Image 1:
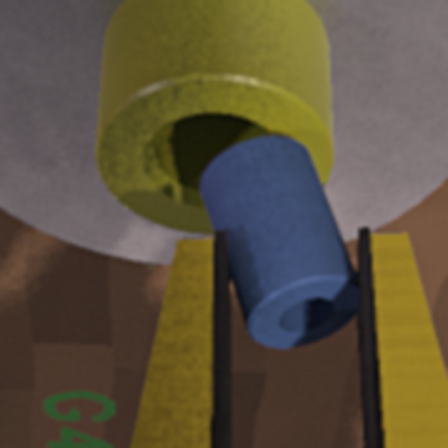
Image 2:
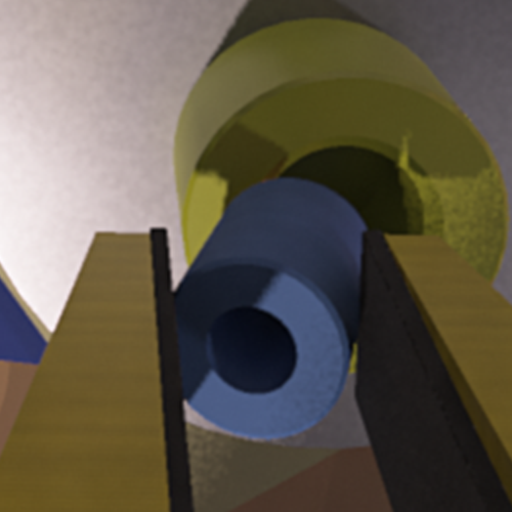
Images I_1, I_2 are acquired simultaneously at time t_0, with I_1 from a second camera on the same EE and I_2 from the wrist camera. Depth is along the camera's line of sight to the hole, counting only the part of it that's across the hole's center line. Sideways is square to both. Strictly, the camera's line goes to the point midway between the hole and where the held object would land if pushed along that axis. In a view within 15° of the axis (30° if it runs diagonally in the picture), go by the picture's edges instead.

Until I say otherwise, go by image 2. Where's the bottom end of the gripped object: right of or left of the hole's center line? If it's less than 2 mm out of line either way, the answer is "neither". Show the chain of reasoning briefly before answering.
Leading end at (292, 255), hole at (345, 228)
Gap along the axis ≈ 2.7 mm
Pushed straight in, it lands at (287, 239)
Its miss has a component of 57.8 px left
Scale that way ≈ 13.89 px/mm
Offset = 57.8 / 13.89 = 4.2 mm
Answer: left
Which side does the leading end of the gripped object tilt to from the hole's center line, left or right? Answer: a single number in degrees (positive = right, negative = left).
13
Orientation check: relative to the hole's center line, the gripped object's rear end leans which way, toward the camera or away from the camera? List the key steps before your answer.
Leading end at (292, 255)
10 mm back along its center line: (269, 308)
If it were straight, that would be at (313, 323)
The difference has a component of 24.5 px toward the camera
At about 14.57 px/mm, that's 24.5 / 14.57 = 1.7 mm
Its rear end leans asin(1.7 / 10) = 10° that way, so its leading end points away from the camera
Answer: toward
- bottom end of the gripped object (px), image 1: (256, 174)
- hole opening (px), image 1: (214, 161)
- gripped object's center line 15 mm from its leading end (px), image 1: (301, 300)
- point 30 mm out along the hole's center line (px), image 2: (447, 472)
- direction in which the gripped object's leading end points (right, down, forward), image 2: [0.32, -0.13, 0.94]
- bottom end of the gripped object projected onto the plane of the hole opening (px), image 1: (255, 154)
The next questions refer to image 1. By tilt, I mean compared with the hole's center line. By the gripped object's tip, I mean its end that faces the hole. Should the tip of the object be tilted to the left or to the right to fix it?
The tip should be tilted to the right.
